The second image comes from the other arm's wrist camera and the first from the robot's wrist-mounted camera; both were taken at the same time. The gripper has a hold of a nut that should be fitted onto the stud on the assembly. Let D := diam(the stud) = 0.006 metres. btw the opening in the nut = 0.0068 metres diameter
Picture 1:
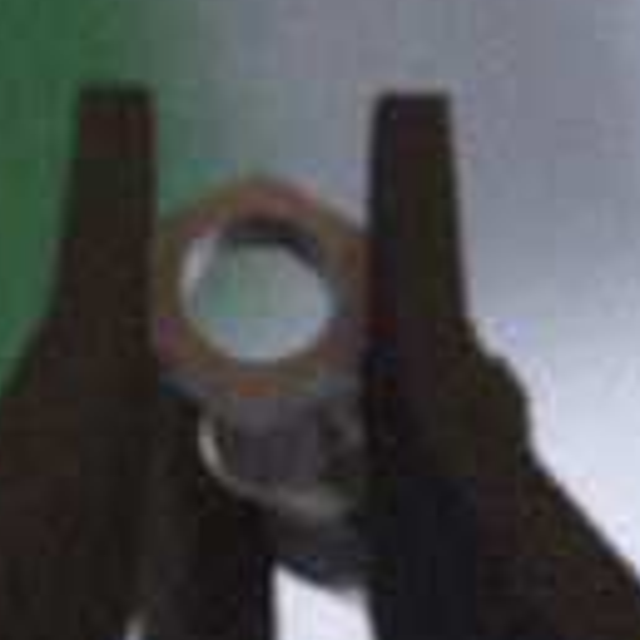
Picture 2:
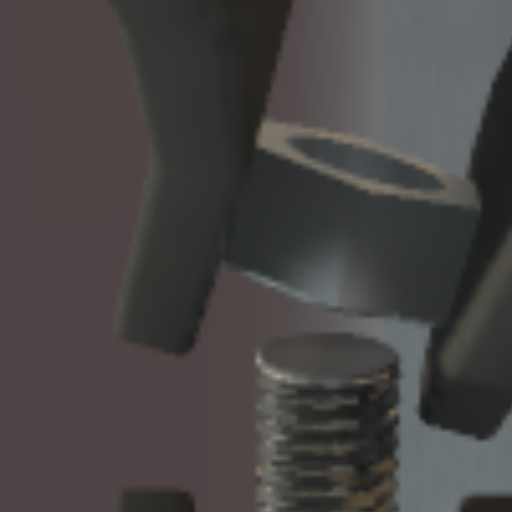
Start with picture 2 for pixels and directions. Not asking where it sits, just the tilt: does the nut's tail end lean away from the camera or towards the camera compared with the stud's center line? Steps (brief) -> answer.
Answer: If it were straight, the nut would be seen about 73° from end-on
It's seen about 77° from end-on
Its tail end leans 77 - 73 = 4° away from the camera, so its leading end points towards the camera
Answer: away
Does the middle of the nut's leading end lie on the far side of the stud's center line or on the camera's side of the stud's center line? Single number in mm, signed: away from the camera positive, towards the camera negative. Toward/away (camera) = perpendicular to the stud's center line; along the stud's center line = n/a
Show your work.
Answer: Picture 2: leading end at (331, 281), stud at (328, 353)
Picture 1: leading end at (258, 318), stud at (263, 430)
Let g be the gap along the axis, d the offset away from picture 2's camera, and s the offset to the right in picture 2
s ≈ 0.1 mm
In picture 2 it looks 3.0 mm out along the axis: 0.95 g + 0.32 d = 3.0
In picture 1 it looks -4.2 mm across the axis (down is positive): -0.82 d - 0.57 s = -4.2
Solving: g = 1.5 mm, d = 5.1 mm
Answer: 5.1
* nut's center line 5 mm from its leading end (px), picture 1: (258, 286)
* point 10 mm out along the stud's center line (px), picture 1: (204, 390)
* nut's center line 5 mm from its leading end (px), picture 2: (365, 165)
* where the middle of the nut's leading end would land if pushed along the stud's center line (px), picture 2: (330, 315)
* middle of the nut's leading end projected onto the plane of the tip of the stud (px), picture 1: (265, 325)
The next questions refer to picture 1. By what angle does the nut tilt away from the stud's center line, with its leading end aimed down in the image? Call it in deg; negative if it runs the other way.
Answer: 4
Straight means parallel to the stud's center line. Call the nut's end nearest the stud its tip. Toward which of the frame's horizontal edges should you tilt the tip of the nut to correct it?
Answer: Toward the top edge
